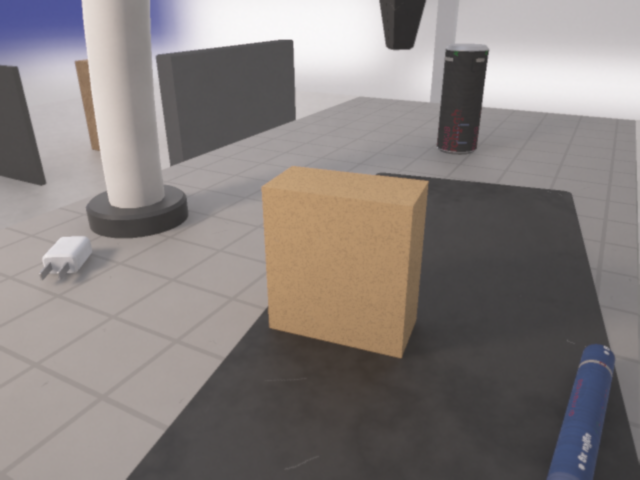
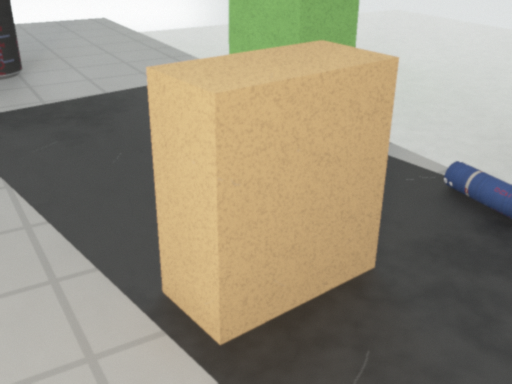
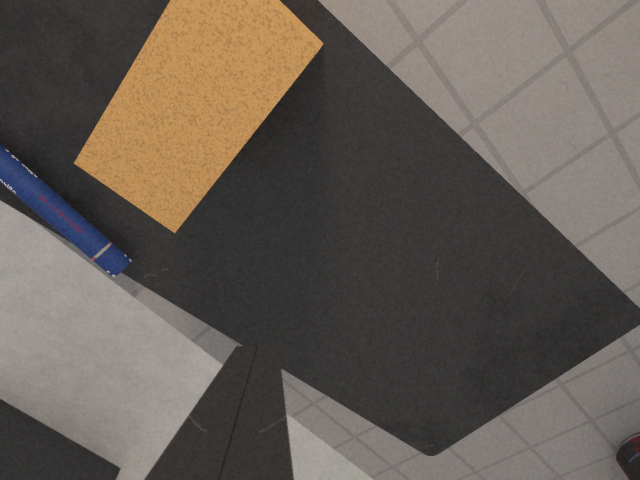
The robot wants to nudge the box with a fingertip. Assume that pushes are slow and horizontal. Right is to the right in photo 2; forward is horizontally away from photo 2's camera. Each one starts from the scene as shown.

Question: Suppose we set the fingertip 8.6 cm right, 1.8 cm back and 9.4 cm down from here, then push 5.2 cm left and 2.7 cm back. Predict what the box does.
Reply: It slides along with almost no turn.

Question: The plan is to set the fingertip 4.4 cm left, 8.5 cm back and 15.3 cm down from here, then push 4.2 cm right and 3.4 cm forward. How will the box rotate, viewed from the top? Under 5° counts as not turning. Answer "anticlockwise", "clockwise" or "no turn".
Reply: clockwise

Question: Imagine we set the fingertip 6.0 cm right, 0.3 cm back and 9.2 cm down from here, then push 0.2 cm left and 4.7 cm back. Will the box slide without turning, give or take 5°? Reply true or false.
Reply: false

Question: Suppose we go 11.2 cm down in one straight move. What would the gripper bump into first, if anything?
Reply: Nothing

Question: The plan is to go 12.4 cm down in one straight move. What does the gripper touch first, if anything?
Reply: Nothing
